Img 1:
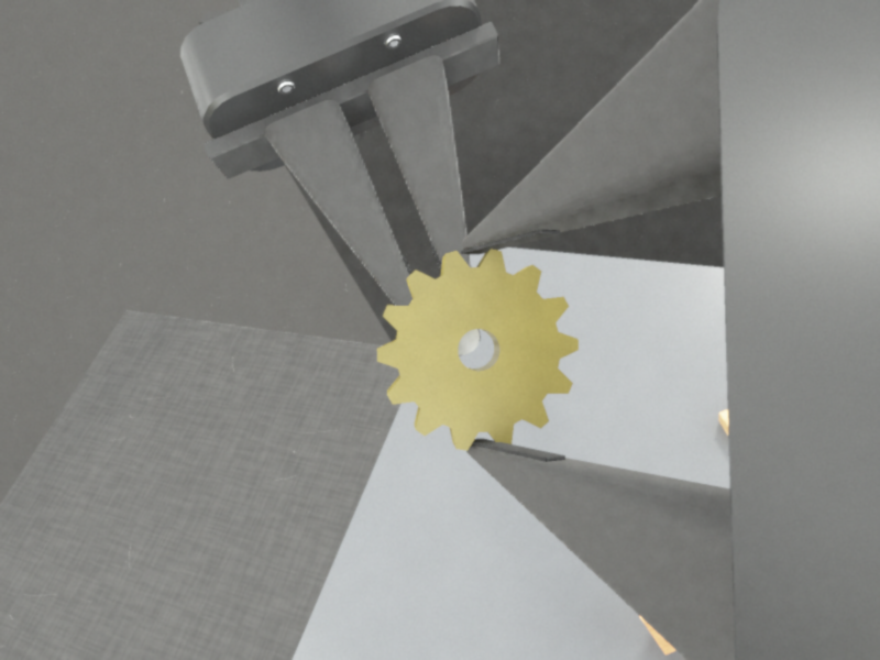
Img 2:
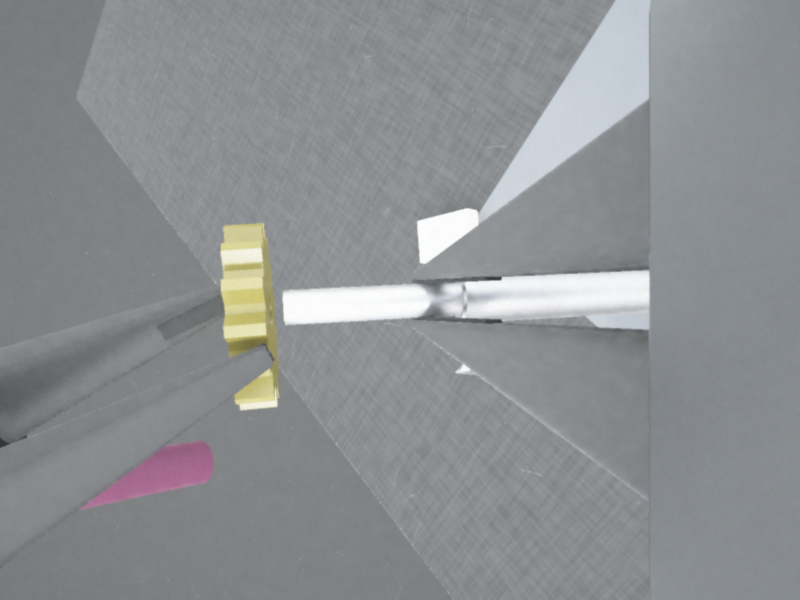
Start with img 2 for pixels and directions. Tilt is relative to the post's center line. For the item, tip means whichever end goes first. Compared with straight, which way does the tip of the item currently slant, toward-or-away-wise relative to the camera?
Toward the camera

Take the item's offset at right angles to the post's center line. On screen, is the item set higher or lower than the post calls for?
lower

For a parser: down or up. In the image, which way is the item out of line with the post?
down

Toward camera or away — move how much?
3.3 mm toward the camera.

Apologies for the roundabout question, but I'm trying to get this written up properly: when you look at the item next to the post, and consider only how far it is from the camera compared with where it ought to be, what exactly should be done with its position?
Move it closer to the camera
